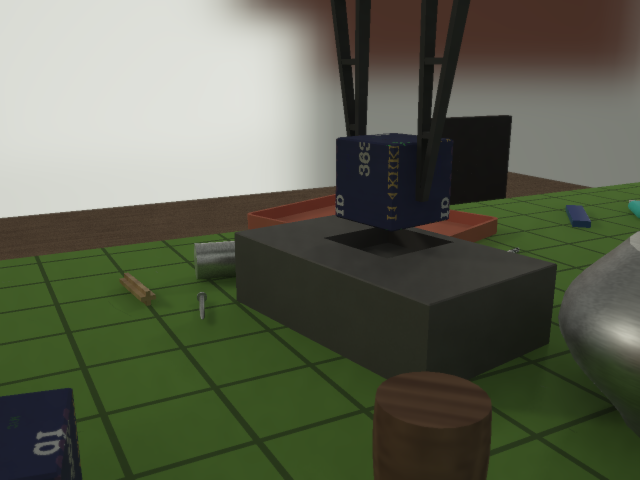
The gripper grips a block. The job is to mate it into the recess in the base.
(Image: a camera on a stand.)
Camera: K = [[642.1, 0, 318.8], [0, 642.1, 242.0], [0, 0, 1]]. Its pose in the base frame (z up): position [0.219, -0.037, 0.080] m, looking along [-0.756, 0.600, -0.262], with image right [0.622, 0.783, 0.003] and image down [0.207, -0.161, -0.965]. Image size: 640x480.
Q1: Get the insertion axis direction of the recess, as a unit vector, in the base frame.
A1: [0.00, 0.00, -1.00]
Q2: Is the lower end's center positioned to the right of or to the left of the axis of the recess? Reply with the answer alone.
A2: Right
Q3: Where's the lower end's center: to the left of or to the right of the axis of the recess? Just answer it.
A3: Right
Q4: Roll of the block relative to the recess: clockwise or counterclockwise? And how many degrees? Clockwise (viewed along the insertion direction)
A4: 0°
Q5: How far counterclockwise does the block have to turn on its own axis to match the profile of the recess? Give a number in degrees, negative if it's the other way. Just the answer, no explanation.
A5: 0
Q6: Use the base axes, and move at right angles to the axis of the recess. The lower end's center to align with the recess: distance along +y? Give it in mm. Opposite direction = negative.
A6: -1.9
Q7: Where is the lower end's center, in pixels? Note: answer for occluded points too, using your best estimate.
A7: (391, 218)
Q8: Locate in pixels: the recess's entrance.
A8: (388, 240)
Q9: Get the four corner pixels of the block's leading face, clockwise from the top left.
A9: (337, 217), (391, 207), (446, 220), (391, 231)
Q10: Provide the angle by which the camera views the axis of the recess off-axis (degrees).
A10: 75
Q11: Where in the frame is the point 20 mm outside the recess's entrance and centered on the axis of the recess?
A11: (389, 197)
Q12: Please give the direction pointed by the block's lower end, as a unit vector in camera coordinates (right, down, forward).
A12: [0.00, 0.97, 0.26]
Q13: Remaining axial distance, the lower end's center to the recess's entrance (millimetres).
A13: 9.8 mm
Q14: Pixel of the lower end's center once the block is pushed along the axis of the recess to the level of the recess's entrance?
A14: (390, 239)
